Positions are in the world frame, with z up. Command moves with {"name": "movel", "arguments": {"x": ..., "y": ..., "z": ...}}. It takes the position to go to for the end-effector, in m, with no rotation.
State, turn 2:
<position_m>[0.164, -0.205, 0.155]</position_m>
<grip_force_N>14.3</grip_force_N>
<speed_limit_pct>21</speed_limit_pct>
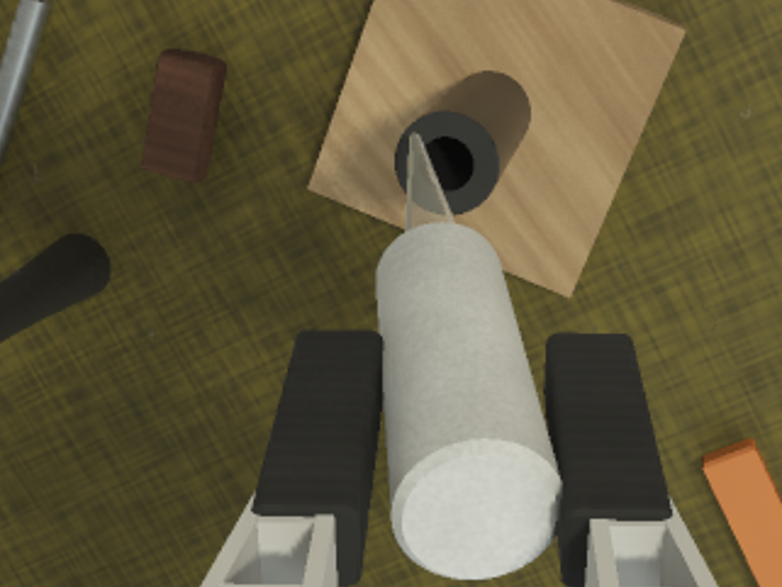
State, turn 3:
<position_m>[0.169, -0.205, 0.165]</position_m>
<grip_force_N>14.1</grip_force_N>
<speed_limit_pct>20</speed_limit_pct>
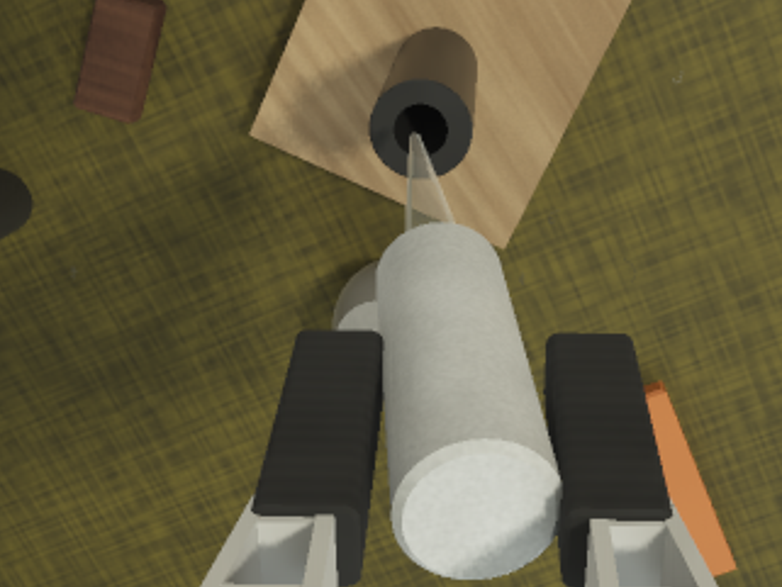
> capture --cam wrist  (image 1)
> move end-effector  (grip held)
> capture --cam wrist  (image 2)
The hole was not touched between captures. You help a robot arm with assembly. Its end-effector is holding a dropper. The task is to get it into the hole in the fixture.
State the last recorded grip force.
14.1 N
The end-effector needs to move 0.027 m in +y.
{"name": "movel", "arguments": {"x": 0.169, "y": -0.178, "z": 0.165}}
